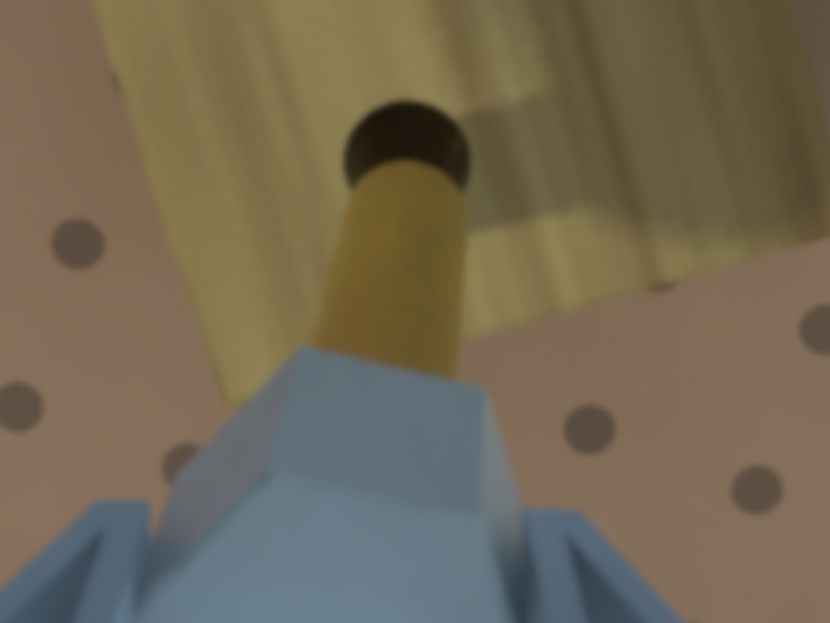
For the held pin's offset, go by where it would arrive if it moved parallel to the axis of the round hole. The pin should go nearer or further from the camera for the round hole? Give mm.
Nearer, 2.8 mm.

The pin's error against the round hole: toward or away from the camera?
Away

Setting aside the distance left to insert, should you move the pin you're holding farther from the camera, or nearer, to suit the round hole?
Nearer

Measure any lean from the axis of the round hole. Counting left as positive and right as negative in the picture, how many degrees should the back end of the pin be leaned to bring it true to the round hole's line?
-2.2°
